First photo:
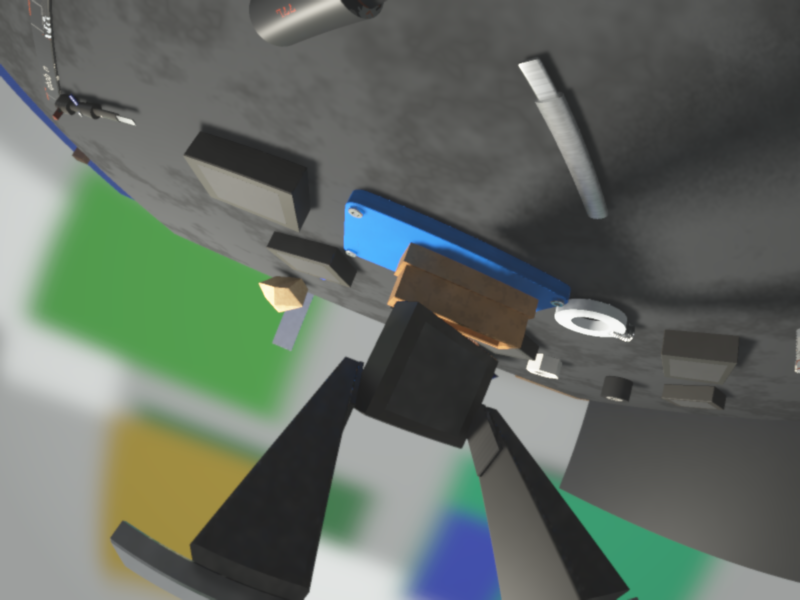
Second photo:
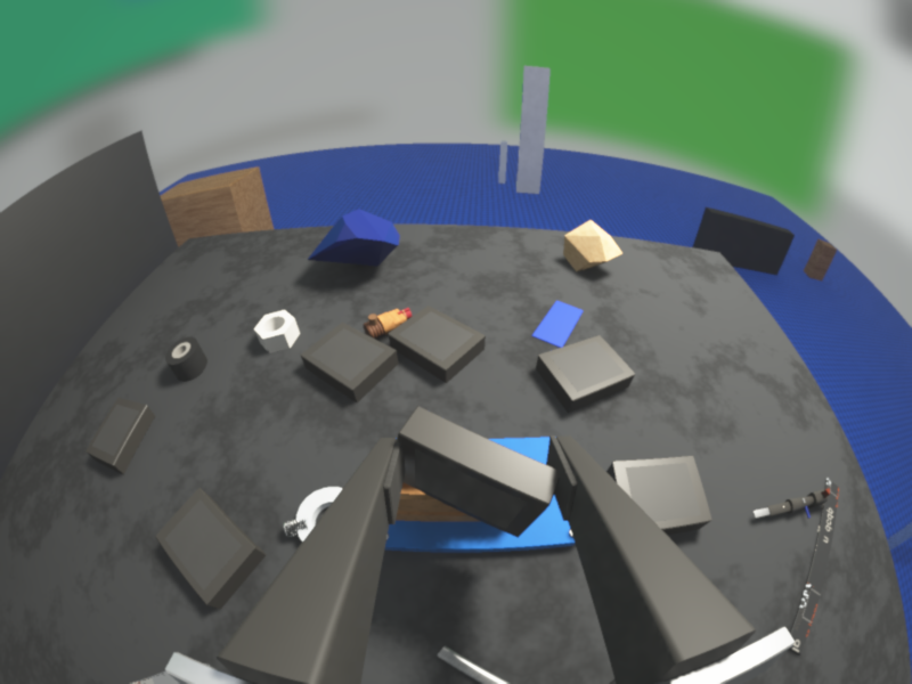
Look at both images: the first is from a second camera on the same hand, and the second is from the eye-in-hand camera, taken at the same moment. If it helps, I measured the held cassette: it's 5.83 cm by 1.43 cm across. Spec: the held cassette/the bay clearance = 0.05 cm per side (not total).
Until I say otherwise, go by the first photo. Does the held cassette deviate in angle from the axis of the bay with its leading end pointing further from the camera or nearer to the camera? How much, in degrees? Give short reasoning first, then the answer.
If it were straight, the held cassette would be seen about 80° from end-on
It's seen about 76° from end-on
Its rear end leans 80 - 76 = 4° nearer to the camera, so its leading end points further from the camera
=> Further, 4 deg
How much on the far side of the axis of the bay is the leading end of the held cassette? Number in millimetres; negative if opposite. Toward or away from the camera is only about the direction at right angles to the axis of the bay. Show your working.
The first photo: leading end at (452, 333), bay at (453, 326)
The second photo: leading end at (465, 498), bay at (459, 480)
Let g be the gap along the axis, d the offset away from the first photo's camera, and s the offset to the right in the first photo
s ≈ 0.8 mm
In the first photo it looks 3.0 mm out along the axis: 0.98 g + 0.19 d = 3.0
In the second photo it looks -8.4 mm out along the axis: 0.43 g + 0.86 d - 0.28 s = -8.4
Solving: g = 5.4 mm, d = -12.2 mm
=> -12.2
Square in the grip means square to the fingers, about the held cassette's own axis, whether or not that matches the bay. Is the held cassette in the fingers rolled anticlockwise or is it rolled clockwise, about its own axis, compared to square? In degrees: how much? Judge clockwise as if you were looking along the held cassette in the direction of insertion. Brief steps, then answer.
Across its leading end, its midline runs from (408, 301) to (487, 358)
Square in the fingers, that would run from (395, 304) to (504, 359)
So it's rolled about 27° clockwise
=> Clockwise, 27 deg
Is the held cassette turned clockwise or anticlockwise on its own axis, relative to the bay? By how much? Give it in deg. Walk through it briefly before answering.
Across its leading end, its midline runs from (408, 301) to (487, 358)
Matched to the bay, that would run from (395, 304) to (504, 359)
So it's rolled about 27° clockwise
=> Clockwise, 27 deg
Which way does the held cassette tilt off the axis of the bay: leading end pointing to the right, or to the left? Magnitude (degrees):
Right, 4 deg
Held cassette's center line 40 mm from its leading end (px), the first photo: (415, 417)
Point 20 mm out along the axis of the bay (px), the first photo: (439, 365)
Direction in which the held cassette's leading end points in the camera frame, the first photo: [0.42, -0.87, 0.27]
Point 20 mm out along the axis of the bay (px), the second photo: (459, 460)
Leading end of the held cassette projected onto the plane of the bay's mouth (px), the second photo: (465, 502)
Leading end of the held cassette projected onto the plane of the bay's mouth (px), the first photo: (456, 322)
